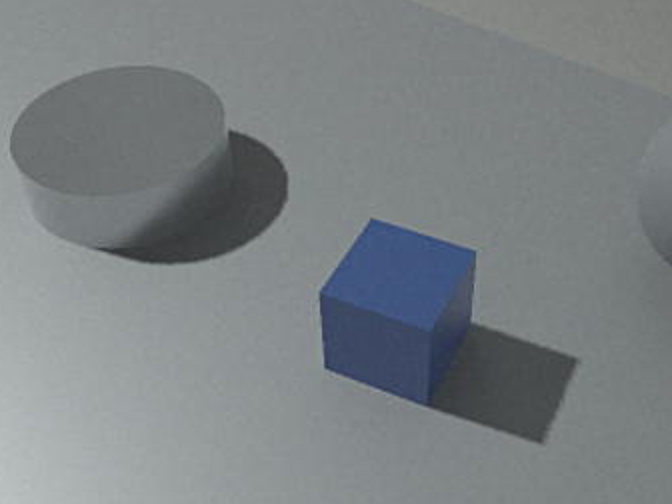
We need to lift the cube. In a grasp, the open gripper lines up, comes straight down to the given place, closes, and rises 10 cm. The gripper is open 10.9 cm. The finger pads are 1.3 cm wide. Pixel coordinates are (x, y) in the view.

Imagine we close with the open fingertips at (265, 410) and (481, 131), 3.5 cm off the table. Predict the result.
The fingers miss it, and close on air.
